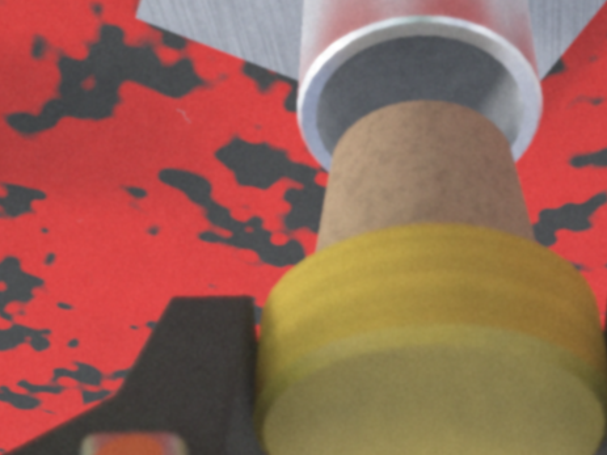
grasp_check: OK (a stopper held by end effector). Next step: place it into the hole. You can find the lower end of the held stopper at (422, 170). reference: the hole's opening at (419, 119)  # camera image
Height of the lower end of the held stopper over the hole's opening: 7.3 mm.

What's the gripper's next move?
It's lined up and straight, so push it straight in.
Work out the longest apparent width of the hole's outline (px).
208 px
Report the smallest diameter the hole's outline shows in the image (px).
155 px
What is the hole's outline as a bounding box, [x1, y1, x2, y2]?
[315, 35, 523, 191]
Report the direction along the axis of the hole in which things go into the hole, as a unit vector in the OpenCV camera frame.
[0.00, -0.81, 0.58]
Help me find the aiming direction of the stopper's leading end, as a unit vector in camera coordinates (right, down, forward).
[-0.01, -0.81, 0.58]
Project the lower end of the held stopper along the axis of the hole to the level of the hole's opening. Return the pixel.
(420, 120)
